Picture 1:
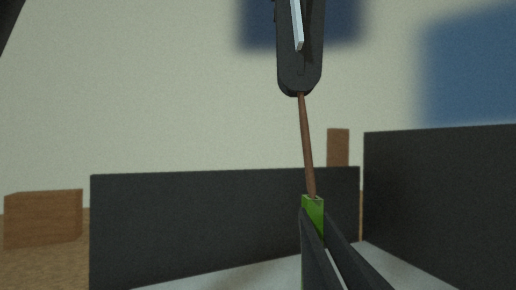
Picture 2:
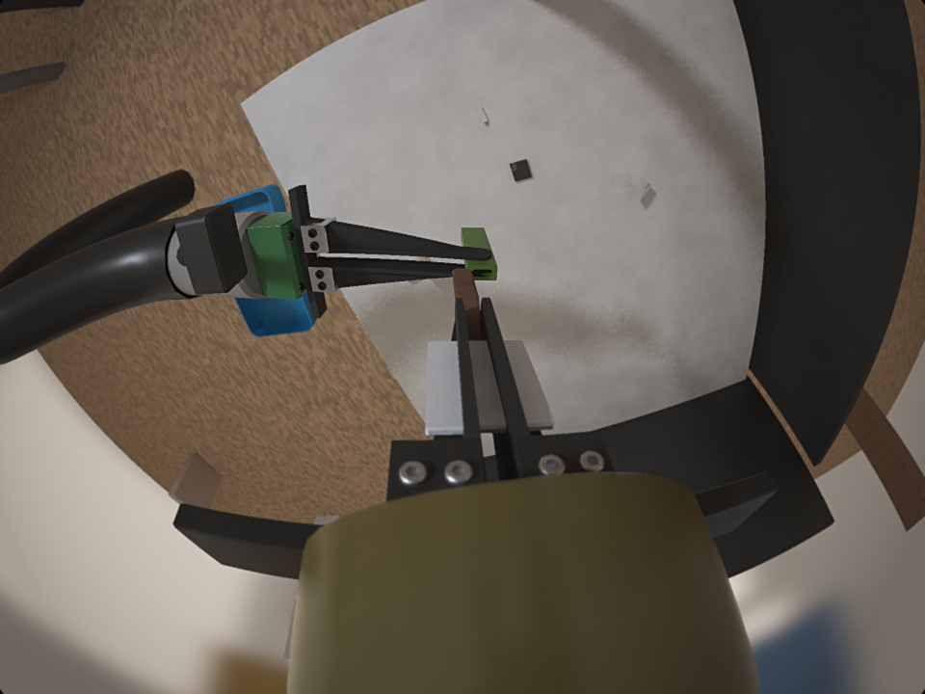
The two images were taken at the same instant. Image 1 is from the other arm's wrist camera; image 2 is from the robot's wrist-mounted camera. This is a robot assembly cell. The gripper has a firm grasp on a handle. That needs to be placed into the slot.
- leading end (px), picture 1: (312,197)
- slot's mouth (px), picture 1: (312,197)
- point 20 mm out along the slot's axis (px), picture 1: (312,161)
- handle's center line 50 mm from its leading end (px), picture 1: (301,102)
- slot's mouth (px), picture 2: (482,273)
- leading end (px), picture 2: (461,270)
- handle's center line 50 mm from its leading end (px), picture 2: (469,311)
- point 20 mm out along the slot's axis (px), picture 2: (486,291)
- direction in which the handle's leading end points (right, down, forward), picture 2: [-0.06, -0.51, 0.86]
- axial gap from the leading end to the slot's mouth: 1 mm
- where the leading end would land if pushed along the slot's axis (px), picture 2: (461,268)
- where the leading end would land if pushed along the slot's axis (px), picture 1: (312,200)

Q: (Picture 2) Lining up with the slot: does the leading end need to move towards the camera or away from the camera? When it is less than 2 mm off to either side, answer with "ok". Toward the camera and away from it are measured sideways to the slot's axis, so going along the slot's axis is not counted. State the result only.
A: away

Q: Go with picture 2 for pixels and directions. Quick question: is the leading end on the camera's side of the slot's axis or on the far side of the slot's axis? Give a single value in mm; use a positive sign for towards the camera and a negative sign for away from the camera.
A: 5

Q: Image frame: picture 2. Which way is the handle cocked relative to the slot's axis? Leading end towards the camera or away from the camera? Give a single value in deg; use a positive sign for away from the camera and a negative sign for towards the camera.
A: 6.8

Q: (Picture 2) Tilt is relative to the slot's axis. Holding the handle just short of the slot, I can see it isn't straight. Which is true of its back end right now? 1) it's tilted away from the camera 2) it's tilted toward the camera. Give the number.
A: 2

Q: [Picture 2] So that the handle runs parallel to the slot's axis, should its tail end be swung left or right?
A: left

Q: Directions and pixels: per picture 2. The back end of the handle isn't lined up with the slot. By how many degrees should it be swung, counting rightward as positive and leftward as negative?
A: -1.5°
